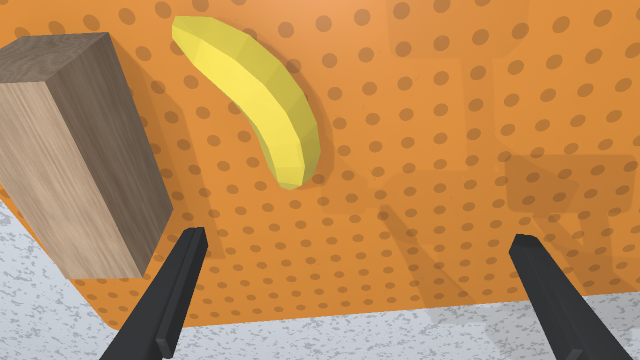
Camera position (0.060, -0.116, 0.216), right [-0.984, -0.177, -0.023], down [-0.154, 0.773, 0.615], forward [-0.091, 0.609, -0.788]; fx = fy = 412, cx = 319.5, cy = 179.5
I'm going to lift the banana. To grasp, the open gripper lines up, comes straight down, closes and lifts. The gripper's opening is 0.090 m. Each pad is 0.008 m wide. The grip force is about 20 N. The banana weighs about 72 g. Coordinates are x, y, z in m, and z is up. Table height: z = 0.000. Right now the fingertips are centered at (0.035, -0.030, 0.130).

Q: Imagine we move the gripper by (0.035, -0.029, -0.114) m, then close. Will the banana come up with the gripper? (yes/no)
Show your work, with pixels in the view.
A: Open fingertips: (189, 4) and (383, 6)
Their height above the table: 0.016 m
Way in: clear.
Between the pads: nothing. They close 0.005 m to the side of it.
Answer: no

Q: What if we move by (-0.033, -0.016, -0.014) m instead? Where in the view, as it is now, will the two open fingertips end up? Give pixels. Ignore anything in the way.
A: (325, 181) and (621, 187)

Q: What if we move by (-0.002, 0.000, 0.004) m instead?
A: (212, 247) and (524, 254)
